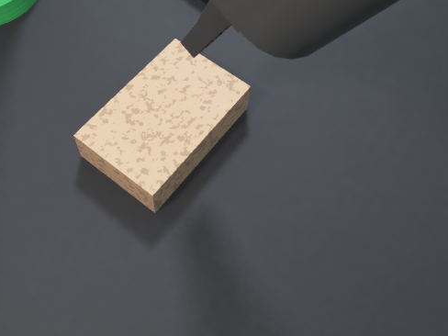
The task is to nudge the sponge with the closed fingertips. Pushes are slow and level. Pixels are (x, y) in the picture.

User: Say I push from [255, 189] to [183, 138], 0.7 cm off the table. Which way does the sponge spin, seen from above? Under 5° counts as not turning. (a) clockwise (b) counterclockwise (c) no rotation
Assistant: c
